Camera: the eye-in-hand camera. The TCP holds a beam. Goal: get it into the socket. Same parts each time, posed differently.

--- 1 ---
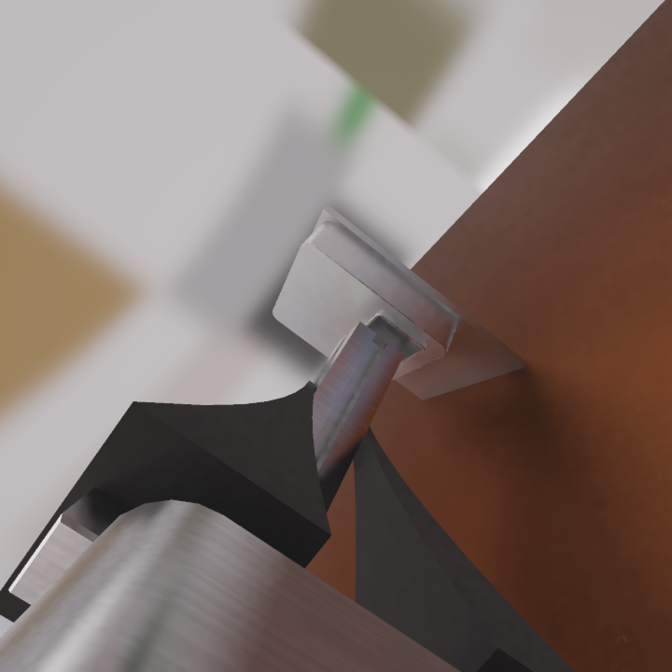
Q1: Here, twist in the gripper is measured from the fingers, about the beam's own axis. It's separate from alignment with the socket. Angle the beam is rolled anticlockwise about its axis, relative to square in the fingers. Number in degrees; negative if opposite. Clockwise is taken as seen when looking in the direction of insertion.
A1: 0
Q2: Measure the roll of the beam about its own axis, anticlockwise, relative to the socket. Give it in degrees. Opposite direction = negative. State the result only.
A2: 0
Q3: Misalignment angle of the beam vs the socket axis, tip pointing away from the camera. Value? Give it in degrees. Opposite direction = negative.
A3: 0
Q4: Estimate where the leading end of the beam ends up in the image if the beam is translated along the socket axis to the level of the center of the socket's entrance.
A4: [376, 335]
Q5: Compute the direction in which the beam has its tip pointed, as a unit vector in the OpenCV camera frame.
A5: [0.48, -0.71, 0.51]

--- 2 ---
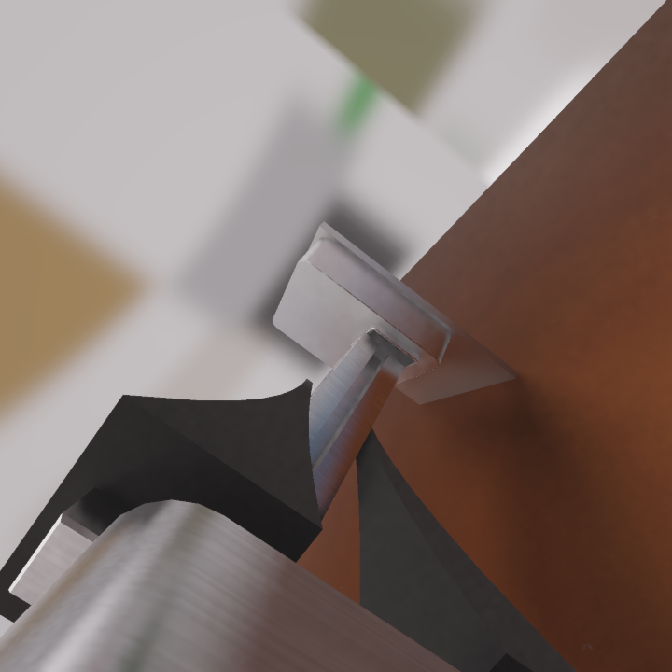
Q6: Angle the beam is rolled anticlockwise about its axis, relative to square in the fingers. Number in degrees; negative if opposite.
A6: 1
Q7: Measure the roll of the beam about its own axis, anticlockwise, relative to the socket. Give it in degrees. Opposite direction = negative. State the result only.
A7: 2
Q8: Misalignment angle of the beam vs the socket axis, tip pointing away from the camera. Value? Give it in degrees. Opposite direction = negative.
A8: 19
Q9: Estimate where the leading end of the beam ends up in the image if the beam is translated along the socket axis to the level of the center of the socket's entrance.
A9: [375, 353]
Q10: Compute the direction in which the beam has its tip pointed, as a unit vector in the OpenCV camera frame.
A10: [0.47, -0.50, 0.73]

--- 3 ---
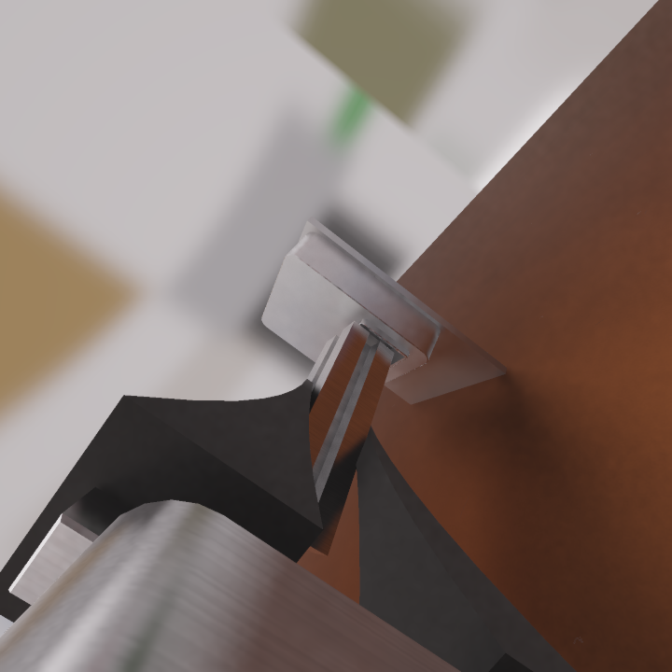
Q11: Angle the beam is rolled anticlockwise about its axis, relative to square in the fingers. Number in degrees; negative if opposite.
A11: -7
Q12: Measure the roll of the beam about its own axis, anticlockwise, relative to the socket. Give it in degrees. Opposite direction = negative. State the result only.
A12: -7
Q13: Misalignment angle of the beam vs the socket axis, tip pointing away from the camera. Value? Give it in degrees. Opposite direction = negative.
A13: 8
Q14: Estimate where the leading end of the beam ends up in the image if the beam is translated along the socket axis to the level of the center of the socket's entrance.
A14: [361, 342]
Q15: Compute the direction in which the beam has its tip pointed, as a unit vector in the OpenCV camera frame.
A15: [0.36, -0.69, 0.63]

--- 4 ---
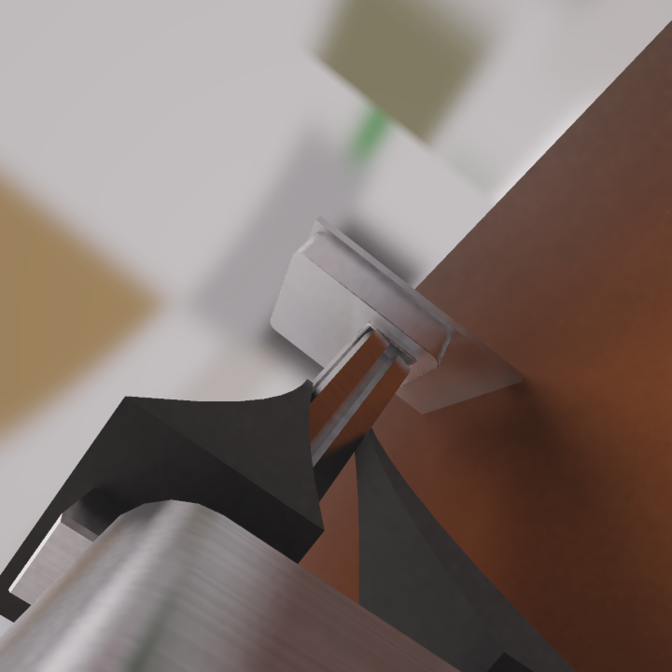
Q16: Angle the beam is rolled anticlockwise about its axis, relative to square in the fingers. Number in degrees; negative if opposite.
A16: -9
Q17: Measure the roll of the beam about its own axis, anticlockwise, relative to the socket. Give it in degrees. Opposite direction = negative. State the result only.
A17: -11
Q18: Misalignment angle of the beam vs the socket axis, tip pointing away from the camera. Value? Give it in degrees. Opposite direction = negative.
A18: 3
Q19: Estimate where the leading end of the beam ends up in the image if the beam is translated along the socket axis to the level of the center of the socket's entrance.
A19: [379, 353]
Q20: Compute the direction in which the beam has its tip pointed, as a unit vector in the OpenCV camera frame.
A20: [0.59, -0.60, 0.54]

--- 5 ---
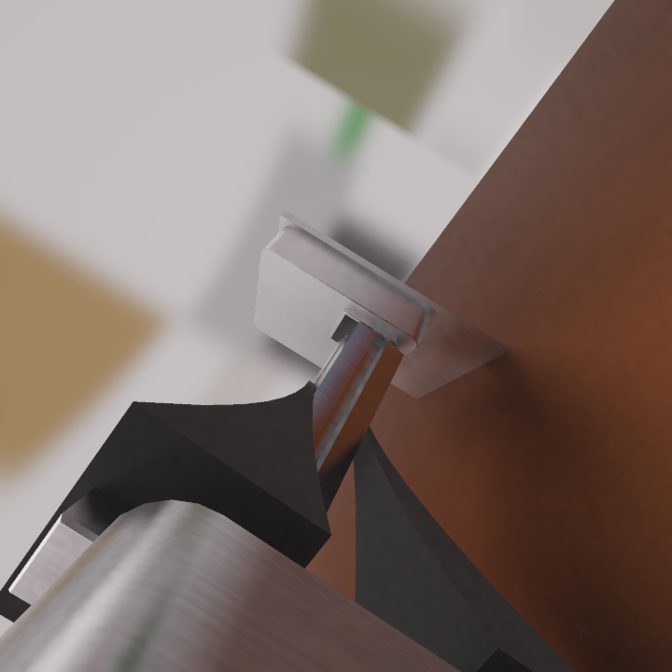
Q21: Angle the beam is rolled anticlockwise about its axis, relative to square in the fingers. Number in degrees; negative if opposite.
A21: 0
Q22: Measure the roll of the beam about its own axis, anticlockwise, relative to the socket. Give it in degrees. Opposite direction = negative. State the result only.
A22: -6
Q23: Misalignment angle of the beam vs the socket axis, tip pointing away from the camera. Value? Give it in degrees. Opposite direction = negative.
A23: 0
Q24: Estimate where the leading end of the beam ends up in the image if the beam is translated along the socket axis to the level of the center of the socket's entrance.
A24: [370, 345]
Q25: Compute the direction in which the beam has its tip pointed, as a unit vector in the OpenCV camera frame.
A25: [0.48, -0.71, 0.51]
